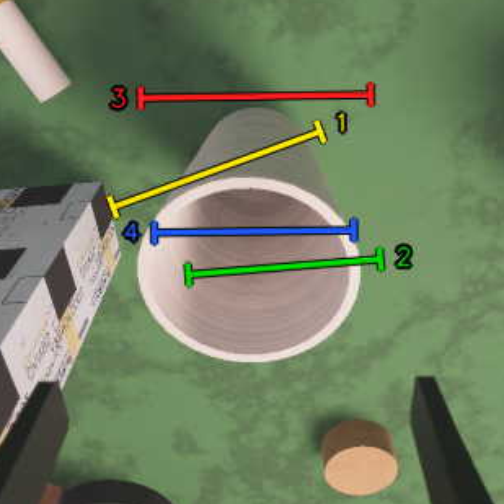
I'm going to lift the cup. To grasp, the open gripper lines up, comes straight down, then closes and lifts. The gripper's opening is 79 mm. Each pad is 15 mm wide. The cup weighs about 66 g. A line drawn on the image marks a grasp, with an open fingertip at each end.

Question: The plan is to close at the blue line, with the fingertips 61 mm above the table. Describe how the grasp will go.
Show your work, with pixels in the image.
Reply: Open fingertips: (154, 232) and (353, 230)
Way in: clear.
The fingers overlap it by 40 mm from their tips.
Width at the pads: 72 mm
Once gripped, the pads press on it head-on.
Weight: about 66 g
Center of mass: (254, 204), 6 mm horizontally from the middle of where it's gripped
The pads can hold that.
Answer: It's held firmly, and lifts cleanly.
